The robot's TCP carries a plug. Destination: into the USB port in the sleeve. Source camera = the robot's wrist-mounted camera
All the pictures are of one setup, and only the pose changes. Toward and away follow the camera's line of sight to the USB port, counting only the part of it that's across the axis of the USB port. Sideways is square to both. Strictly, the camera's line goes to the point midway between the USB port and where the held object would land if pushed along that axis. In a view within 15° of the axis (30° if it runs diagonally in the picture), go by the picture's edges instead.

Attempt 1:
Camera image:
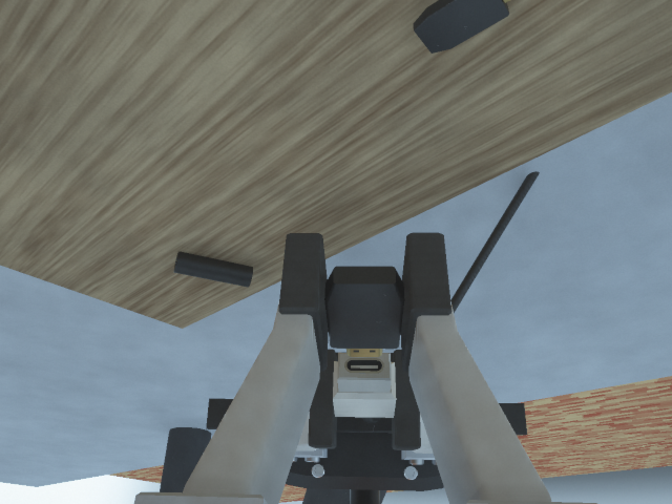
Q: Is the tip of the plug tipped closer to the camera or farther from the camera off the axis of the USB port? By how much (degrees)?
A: 0 degrees
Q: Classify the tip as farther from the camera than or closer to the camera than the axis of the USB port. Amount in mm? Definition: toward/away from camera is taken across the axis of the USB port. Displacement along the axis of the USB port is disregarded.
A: 0 mm
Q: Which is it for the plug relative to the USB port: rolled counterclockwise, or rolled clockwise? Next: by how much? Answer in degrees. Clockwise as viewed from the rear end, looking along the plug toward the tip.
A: 0 degrees
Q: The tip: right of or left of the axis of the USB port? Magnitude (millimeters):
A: 0 mm
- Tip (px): (364, 352)
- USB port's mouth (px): (364, 365)

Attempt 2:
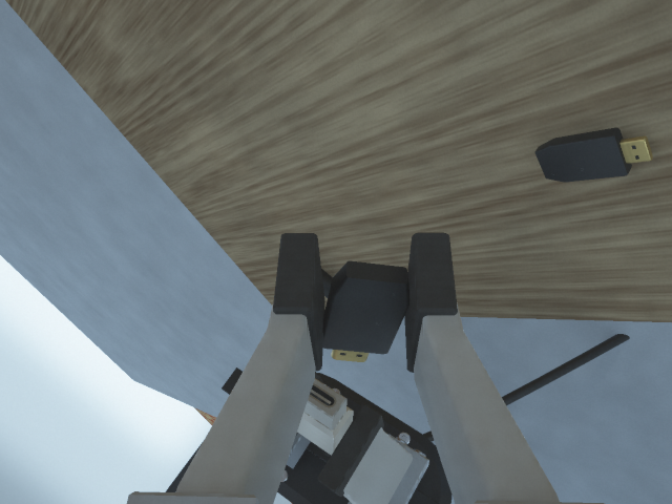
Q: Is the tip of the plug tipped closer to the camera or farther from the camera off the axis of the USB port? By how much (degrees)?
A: 1 degree farther
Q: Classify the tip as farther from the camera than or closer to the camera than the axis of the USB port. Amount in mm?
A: 4 mm closer
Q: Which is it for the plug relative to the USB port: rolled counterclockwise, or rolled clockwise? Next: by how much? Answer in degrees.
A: 32 degrees counterclockwise
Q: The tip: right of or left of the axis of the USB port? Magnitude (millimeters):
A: 7 mm right
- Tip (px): (348, 356)
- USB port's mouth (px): (320, 395)

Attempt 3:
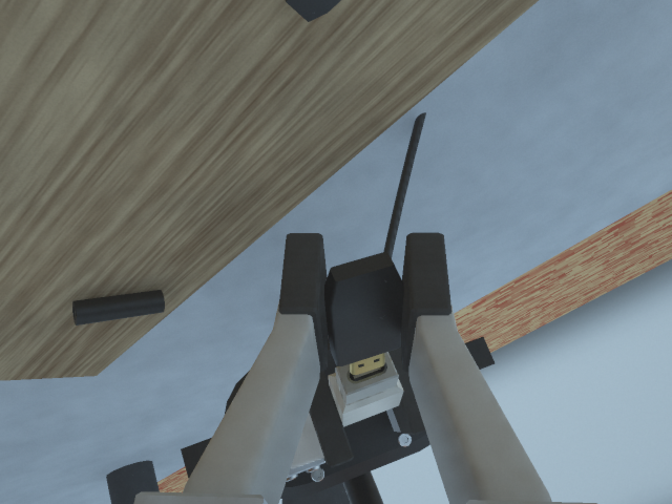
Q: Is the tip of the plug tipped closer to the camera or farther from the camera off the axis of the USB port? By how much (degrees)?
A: 14 degrees closer
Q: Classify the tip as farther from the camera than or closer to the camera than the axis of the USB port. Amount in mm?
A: 0 mm
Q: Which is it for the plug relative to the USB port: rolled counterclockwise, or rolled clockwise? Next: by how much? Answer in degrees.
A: 2 degrees clockwise
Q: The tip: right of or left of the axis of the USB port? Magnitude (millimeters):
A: 0 mm
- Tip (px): (367, 366)
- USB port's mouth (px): (367, 371)

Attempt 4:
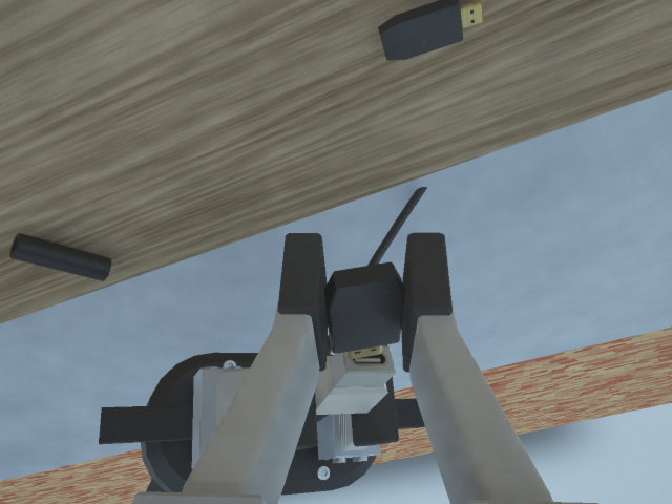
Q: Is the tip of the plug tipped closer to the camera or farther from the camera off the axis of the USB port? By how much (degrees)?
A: 16 degrees farther
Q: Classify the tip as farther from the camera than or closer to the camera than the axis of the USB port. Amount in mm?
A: 2 mm closer
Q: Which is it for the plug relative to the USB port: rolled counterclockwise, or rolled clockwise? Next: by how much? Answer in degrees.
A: 0 degrees
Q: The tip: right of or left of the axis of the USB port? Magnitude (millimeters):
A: 2 mm left
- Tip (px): (364, 352)
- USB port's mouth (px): (369, 358)

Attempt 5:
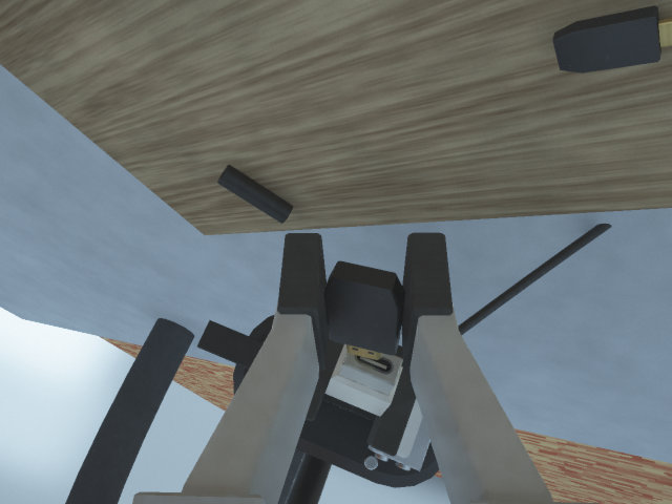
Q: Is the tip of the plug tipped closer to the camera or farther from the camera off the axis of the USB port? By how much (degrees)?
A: 1 degree closer
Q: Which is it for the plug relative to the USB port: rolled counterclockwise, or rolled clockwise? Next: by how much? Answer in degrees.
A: 5 degrees counterclockwise
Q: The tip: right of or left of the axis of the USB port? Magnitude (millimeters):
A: 3 mm left
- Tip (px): (364, 352)
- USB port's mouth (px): (373, 361)

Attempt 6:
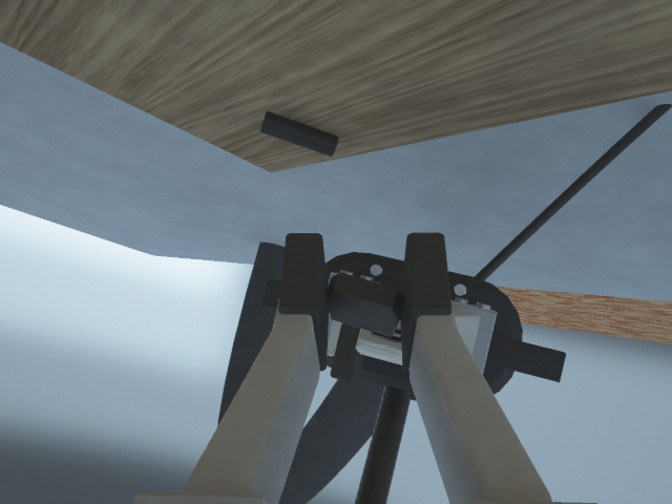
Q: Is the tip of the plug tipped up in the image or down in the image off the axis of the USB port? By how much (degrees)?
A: 1 degree down
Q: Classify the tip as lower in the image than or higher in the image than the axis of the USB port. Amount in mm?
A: 1 mm higher
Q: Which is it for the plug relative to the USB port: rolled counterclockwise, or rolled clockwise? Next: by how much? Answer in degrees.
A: 1 degree clockwise
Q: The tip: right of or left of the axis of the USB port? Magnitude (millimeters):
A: 5 mm left
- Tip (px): (363, 323)
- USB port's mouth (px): (387, 332)
